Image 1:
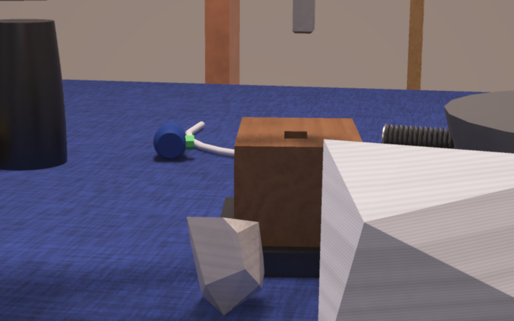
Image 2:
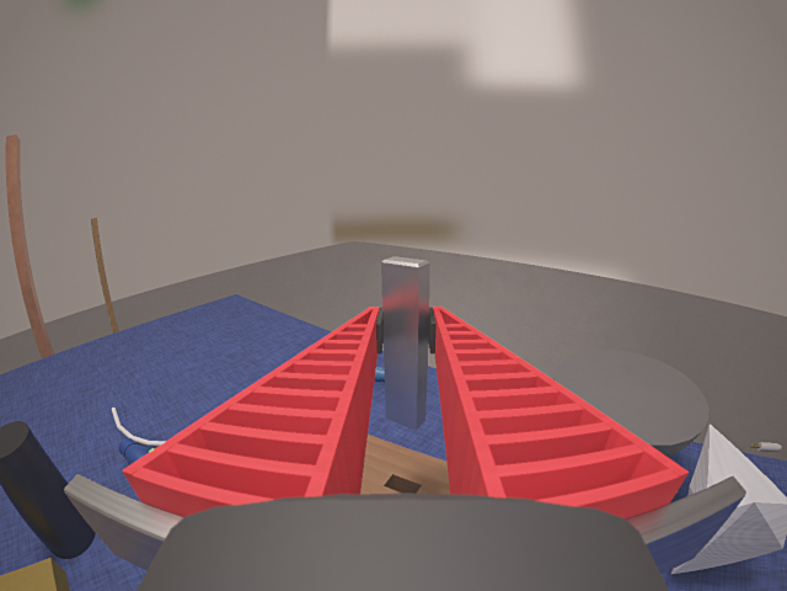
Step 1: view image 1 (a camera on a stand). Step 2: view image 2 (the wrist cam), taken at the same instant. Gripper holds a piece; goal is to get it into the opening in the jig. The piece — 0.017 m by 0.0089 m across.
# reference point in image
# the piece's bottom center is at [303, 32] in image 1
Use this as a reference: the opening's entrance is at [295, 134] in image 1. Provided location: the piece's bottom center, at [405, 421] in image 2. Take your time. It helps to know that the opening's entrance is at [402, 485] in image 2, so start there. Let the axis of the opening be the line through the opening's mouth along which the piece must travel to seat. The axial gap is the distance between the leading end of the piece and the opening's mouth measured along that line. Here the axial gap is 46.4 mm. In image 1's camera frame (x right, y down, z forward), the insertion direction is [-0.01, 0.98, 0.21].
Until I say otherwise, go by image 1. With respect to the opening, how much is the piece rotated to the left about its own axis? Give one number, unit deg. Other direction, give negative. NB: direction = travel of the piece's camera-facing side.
4.5
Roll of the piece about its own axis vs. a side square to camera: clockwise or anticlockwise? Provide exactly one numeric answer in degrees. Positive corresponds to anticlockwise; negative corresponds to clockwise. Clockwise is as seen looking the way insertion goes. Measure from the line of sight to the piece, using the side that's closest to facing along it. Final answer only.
-3.3
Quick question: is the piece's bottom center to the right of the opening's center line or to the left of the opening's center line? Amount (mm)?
right, 2.8 mm
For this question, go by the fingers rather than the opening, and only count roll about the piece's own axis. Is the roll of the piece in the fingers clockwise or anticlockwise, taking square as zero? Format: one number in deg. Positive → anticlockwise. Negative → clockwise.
-31.7
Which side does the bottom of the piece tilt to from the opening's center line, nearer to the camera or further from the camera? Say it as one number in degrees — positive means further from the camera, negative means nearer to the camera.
0.0
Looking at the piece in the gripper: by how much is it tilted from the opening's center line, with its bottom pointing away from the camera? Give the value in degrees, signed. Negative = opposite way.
0.0
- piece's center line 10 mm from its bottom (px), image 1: [304, 9]
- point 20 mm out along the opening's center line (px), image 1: [296, 91]
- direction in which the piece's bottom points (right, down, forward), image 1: [-0.01, 0.98, 0.21]
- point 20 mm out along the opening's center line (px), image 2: [402, 461]
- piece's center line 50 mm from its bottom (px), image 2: [405, 327]
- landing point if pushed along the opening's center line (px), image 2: [405, 482]
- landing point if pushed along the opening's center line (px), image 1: [301, 134]
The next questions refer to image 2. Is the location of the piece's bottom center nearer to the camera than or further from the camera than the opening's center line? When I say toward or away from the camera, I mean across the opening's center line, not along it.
further
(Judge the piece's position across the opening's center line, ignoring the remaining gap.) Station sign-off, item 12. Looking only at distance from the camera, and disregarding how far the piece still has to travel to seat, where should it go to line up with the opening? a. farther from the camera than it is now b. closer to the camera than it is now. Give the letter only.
b
